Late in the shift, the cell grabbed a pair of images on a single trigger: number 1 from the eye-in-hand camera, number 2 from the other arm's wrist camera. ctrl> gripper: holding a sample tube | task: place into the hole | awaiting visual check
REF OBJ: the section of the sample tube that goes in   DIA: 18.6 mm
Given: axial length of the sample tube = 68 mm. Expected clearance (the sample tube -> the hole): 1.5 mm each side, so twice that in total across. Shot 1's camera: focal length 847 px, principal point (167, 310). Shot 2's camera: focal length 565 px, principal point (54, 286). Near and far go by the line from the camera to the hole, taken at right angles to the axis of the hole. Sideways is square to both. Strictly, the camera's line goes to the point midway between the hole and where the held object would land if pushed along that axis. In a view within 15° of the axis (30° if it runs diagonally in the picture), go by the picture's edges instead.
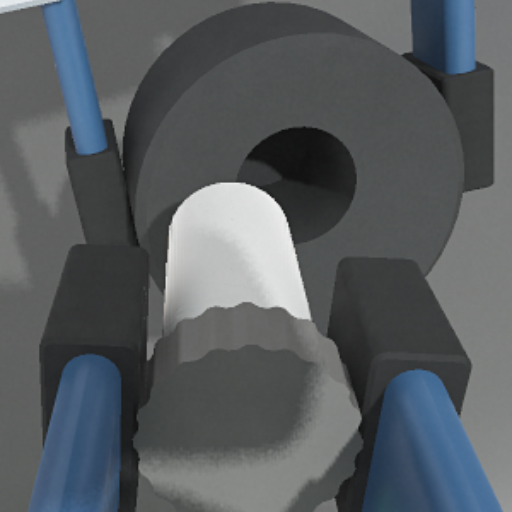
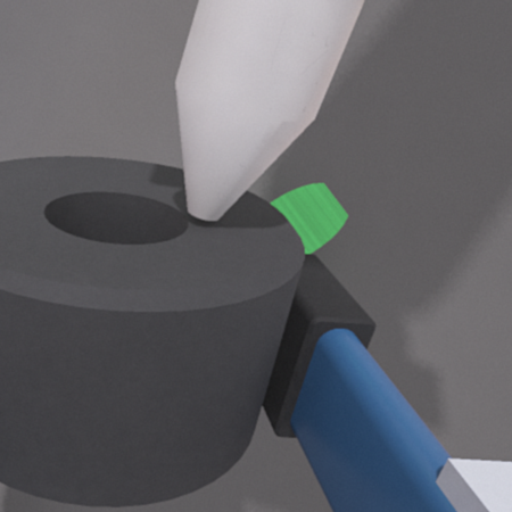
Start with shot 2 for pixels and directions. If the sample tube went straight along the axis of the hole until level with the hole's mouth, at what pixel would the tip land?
(201, 223)
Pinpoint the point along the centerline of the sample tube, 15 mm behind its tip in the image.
(239, 111)
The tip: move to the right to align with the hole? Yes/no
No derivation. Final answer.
no
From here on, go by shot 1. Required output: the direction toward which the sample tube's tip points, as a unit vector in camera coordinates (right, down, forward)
[0.03, -0.48, 0.88]
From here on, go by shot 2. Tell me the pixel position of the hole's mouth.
(115, 215)
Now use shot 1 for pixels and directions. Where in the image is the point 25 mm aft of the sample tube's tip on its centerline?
(230, 262)
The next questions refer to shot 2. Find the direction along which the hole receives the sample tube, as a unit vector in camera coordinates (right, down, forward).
[-0.05, 0.88, 0.47]
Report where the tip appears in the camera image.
(203, 214)
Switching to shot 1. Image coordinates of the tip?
(225, 200)
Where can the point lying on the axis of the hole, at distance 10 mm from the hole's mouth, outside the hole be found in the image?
(311, 209)
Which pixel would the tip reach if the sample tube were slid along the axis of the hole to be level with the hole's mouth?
(223, 197)
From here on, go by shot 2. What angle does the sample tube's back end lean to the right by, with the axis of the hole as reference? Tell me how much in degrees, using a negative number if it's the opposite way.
+8
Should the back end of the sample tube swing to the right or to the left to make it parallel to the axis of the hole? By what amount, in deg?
8° left
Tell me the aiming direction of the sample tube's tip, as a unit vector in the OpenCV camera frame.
[-0.19, 0.85, 0.49]
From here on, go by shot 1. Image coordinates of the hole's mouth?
(296, 187)
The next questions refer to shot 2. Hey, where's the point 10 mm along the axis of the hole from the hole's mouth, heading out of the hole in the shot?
(122, 149)
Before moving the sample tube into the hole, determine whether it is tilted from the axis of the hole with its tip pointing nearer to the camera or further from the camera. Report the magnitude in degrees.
0°
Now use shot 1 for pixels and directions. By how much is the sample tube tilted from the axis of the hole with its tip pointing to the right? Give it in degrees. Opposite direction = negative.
+7
